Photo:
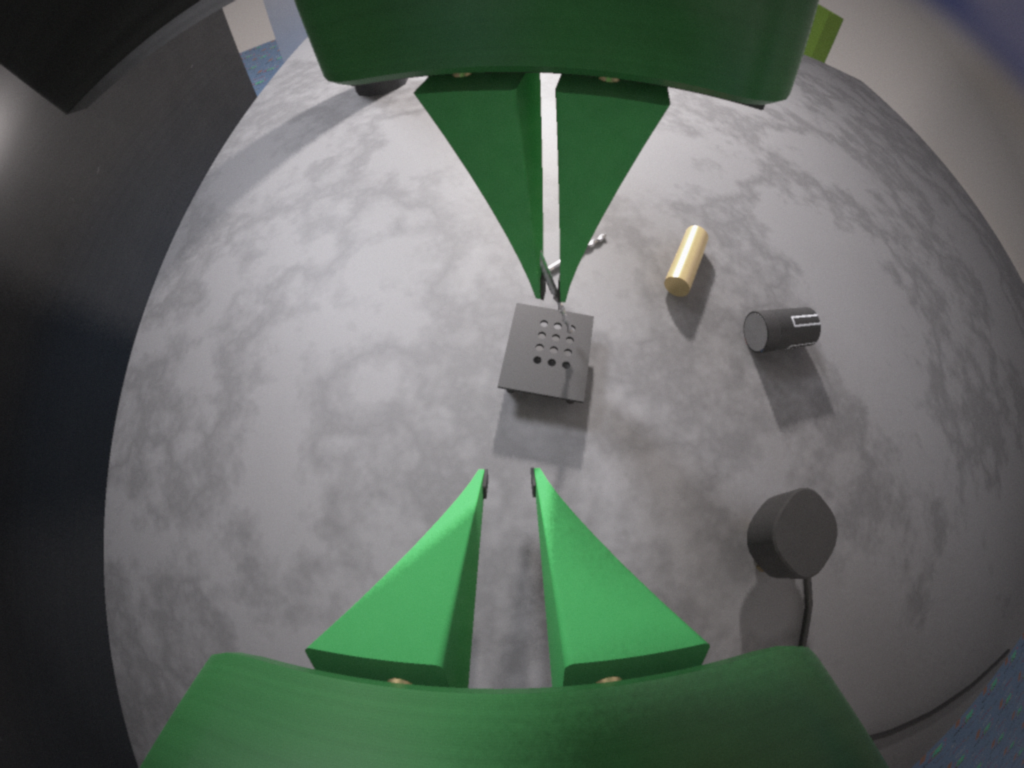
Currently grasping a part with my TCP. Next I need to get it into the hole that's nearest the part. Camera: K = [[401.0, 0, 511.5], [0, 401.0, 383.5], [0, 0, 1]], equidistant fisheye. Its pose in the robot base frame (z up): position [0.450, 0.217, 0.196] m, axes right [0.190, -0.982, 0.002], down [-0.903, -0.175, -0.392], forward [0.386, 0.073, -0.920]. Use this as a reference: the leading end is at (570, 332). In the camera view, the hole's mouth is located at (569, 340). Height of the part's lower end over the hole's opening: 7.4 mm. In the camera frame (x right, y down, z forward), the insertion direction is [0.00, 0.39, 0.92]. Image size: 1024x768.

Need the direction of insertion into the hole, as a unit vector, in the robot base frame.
[0.00, 0.00, -1.00]
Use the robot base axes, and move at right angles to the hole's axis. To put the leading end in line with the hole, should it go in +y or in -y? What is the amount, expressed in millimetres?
-y, 1 mm
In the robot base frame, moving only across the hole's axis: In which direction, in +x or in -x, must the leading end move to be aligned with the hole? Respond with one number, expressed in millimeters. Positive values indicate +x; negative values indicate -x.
0
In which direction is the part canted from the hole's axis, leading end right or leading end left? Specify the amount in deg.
Right, 21°
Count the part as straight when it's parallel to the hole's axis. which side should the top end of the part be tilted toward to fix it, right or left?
right
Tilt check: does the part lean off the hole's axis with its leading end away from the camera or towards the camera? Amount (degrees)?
Towards, 1°
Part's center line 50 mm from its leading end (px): (542, 262)
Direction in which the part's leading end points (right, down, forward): [0.34, 0.48, 0.81]
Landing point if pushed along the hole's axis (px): (568, 339)
